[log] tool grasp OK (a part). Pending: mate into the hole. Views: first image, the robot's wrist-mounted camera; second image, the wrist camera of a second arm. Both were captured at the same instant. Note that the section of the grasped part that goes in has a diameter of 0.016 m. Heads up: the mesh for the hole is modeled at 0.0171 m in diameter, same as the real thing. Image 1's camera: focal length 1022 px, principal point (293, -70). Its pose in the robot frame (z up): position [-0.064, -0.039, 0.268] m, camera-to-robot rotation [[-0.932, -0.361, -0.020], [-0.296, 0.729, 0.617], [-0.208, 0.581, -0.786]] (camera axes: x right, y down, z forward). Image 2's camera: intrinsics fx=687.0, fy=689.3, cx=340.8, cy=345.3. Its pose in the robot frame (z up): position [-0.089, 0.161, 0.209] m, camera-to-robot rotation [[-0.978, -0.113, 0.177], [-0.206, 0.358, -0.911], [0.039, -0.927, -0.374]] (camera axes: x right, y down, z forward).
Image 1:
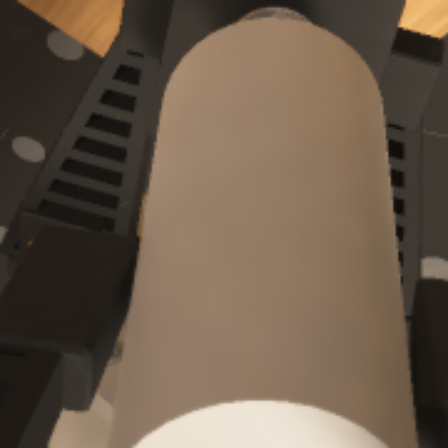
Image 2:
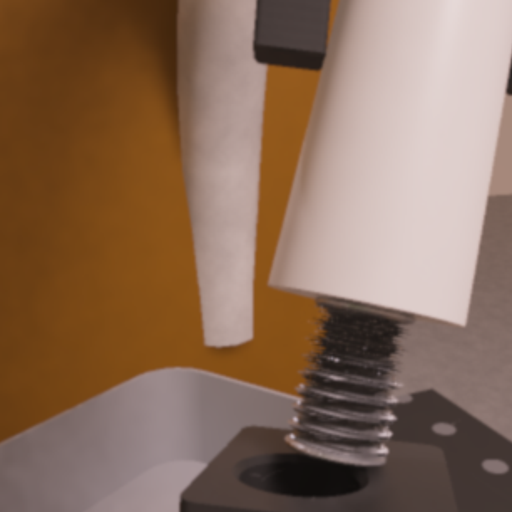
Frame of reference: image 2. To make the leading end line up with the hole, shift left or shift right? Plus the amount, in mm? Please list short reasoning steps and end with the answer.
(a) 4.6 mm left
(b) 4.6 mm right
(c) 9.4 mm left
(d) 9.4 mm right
Leading end at (334, 453), hole at (301, 473)
Gap along the axis ≈ 1.3 mm
Pushed straight in, it lands at (334, 461)
Its miss has a component of 31.9 px right
Scale that way ≈ 6.89 px/mm
Offset = 31.9 / 6.89 = 4.6 mm
Answer: a
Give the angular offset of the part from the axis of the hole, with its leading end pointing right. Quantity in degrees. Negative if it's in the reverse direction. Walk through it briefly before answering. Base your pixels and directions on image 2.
Leading end at (334, 453)
50 mm back along its center line: (404, 123)
If it were straight, that would be at (366, 109)
The difference has a component of 40.3 px right
At about 6.9 px/mm, that's 40.3 / 6.9 = 5.8 mm
Its tail end leans asin(5.8 / 50) = 7° that way, so its leading end points left
Answer: -7
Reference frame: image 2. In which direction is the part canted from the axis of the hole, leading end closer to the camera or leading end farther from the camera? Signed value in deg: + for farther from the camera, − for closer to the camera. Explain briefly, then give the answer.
If it were straight, the part would be seen about 74° from end-on
It's seen about 80° from end-on
Its tail end leans 80 - 74 = 6° farther from the camera, so its leading end points closer to the camera
Answer: -6
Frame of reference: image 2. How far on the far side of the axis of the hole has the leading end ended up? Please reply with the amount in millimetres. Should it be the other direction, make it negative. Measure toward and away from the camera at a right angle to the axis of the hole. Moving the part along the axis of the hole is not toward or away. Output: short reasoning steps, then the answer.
Image 2: leading end at (334, 453), hole at (301, 473)
Image 1: leading end at (274, 51), hole at (240, 80)
Let g be the gap along the axis, d the offset away from image 2's camera, and s the offset to the right in image 2
s ≈ 4.6 mm
In image 2 it looks 3.3 mm out along the axis: 0.95 g + 0.31 d - 0.01 s = 3.3
In image 1 it looks -5.9 mm out along the axis: 0.53 g - 0.84 d - 0.13 s = -5.9
Solving: g = 1.2 mm, d = 7.1 mm
Answer: +7.1
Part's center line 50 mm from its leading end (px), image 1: (269, 242)
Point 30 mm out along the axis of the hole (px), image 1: (201, 196)
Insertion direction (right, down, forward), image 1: [0.12, -0.37, 0.92]
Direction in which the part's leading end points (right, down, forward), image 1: [-0.01, -0.30, 0.95]
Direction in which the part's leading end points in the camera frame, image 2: [-0.21, 0.98, 0.02]
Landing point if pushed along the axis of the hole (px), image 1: (275, 47)
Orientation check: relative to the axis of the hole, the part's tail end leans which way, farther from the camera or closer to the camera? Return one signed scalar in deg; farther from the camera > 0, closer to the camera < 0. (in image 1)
-6
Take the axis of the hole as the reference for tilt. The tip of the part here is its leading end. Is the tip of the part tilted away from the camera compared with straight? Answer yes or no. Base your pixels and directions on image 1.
yes
